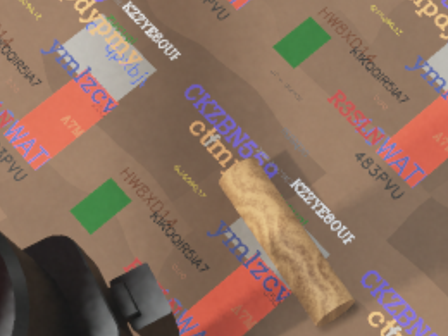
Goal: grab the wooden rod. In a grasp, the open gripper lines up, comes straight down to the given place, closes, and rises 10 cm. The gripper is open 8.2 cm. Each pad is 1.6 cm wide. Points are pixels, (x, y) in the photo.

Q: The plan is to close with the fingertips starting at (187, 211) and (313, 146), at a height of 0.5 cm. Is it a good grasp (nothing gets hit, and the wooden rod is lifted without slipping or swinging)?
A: Yes
